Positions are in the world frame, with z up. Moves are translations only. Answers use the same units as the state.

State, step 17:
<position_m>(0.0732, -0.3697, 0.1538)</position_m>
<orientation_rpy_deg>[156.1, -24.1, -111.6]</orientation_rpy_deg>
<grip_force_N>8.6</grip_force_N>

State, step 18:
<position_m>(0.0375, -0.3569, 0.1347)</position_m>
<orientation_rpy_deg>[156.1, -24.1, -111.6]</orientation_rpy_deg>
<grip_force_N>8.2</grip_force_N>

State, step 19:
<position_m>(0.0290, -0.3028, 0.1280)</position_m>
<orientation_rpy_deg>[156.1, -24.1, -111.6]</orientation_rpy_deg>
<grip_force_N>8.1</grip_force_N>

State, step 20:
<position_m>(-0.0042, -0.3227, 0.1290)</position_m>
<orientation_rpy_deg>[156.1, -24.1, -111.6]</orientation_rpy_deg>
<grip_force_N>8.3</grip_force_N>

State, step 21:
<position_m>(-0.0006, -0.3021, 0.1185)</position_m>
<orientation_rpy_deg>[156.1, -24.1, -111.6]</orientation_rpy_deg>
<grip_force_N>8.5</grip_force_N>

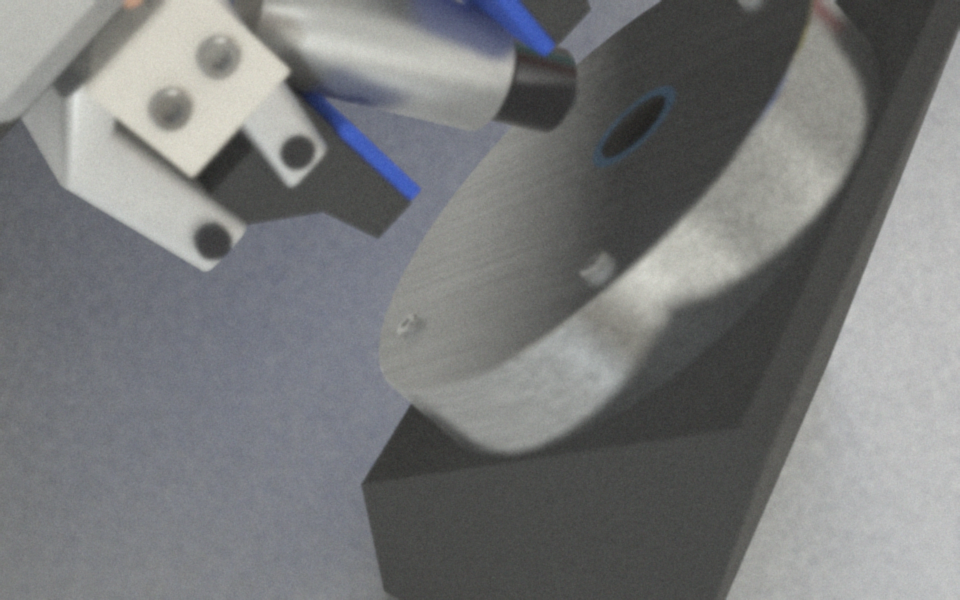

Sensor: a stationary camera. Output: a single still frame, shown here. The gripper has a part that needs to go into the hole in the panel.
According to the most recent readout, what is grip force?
8.5 N

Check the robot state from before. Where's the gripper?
(-0.0006, -0.3021, 0.1185)
